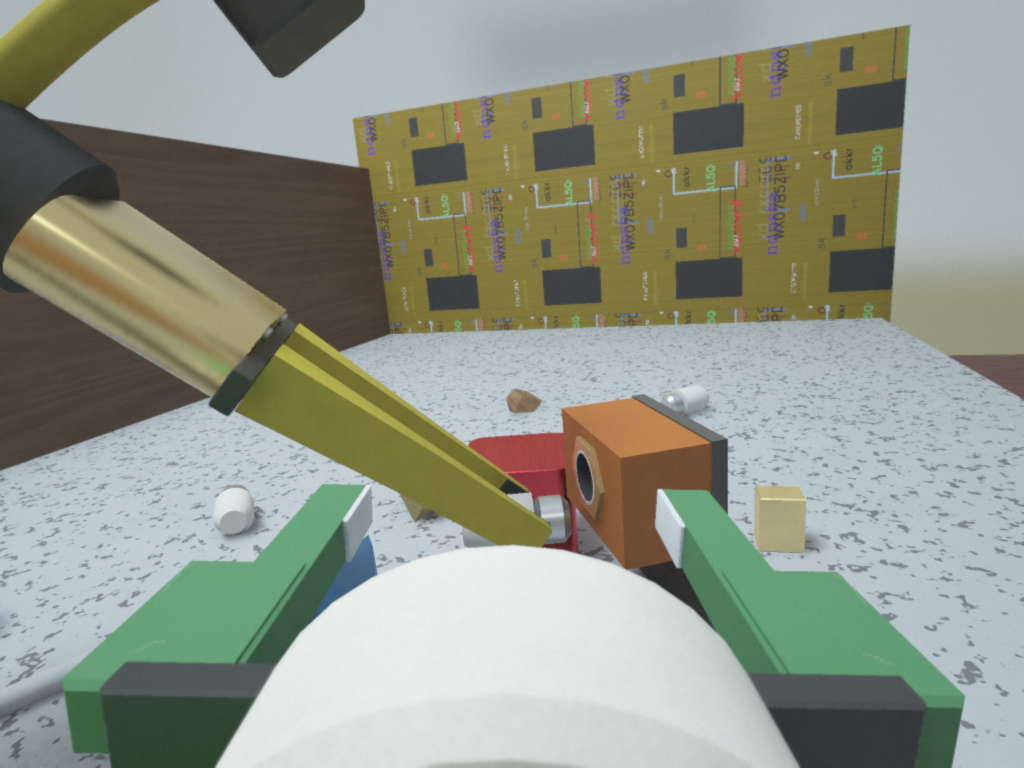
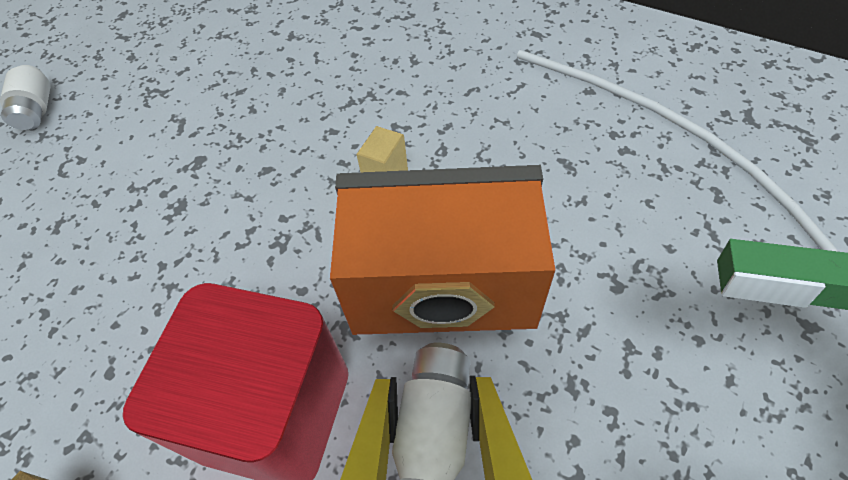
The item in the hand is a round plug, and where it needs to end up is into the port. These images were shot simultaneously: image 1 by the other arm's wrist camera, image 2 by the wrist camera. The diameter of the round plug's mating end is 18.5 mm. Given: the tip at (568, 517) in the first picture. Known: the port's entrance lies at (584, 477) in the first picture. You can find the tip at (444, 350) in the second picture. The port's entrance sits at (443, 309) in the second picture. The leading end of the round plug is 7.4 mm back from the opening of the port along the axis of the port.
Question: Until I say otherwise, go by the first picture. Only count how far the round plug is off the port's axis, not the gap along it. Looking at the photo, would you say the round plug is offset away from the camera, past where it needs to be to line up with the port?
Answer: Yes
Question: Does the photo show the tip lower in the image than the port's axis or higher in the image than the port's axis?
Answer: Lower
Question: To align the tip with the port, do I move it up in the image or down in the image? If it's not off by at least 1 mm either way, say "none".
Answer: Up
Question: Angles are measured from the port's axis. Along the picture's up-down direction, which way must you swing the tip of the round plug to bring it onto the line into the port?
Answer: Upward
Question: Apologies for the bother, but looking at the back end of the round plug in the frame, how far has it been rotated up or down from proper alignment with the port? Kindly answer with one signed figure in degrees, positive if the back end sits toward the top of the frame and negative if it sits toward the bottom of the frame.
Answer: +5°
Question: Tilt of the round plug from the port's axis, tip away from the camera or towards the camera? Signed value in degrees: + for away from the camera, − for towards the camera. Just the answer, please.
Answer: -9
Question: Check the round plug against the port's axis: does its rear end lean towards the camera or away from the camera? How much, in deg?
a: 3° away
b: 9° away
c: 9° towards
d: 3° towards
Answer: b
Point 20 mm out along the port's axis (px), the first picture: (535, 485)
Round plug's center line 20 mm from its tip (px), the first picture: (518, 522)
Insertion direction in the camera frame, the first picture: [0.97, -0.13, 0.19]
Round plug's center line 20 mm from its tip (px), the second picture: (435, 409)
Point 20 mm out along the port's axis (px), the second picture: (445, 370)
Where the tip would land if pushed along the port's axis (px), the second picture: (443, 330)
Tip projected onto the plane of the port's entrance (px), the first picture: (586, 514)
